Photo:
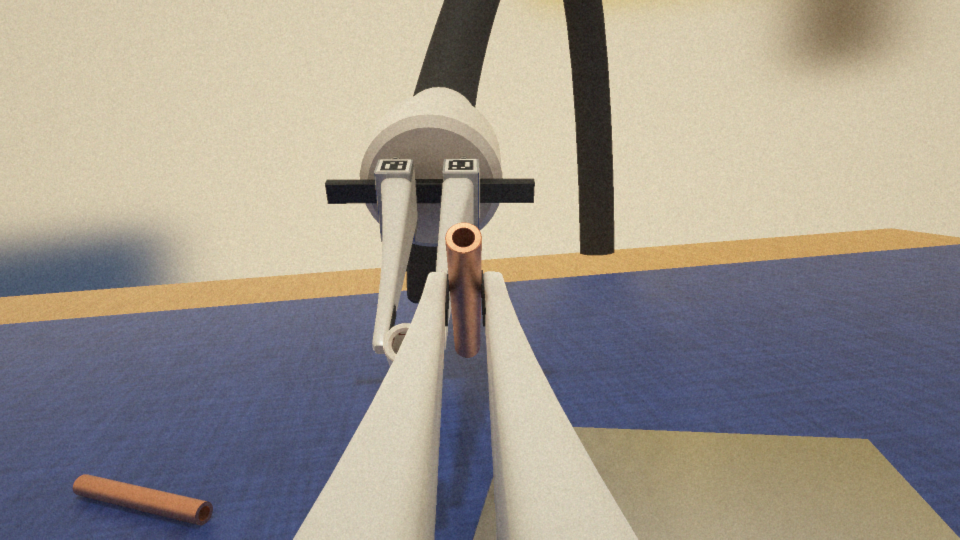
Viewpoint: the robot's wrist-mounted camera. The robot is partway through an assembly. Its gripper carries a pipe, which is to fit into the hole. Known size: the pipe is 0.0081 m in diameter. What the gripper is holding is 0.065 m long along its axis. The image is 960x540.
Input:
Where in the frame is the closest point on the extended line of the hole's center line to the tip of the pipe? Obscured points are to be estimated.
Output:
(404, 342)
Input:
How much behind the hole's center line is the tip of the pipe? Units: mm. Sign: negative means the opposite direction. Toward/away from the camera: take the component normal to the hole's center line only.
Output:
-4.7
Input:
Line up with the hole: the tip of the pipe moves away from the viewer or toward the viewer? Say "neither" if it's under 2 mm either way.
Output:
Away
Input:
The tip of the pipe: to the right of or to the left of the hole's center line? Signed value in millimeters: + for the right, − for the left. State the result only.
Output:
+19.3
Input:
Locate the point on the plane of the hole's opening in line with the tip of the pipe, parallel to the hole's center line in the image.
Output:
(467, 345)
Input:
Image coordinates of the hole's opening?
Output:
(404, 342)
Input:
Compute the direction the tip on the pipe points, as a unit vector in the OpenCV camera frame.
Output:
[0.00, 0.48, 0.88]
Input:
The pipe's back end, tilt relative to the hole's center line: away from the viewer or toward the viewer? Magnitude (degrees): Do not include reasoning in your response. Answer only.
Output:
0°
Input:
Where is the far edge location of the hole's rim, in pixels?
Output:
(402, 330)
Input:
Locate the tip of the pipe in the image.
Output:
(467, 345)
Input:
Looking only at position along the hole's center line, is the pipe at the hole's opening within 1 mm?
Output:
Yes
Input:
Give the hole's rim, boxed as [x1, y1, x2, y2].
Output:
[391, 330, 418, 355]
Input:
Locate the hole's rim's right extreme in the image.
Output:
(418, 340)
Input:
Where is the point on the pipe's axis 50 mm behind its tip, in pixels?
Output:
(464, 269)
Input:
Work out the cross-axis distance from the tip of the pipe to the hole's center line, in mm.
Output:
19.9 mm
